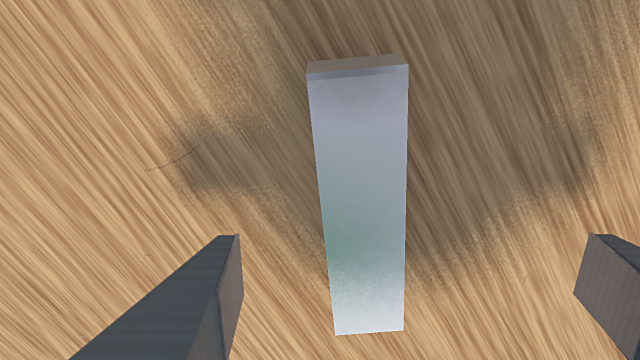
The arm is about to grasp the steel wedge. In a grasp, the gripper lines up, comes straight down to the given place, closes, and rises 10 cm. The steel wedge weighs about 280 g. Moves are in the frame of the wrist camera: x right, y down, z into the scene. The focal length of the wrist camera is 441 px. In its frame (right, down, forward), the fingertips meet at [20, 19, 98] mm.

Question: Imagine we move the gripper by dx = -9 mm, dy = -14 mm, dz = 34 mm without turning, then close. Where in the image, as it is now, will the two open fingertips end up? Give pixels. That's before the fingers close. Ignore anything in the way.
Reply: [233, 195] and [484, 194]

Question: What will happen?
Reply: The fingers miss it, and close on air.

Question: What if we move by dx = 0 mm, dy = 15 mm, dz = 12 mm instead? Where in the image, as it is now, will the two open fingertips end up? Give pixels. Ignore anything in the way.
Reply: [250, 314] and [551, 313]
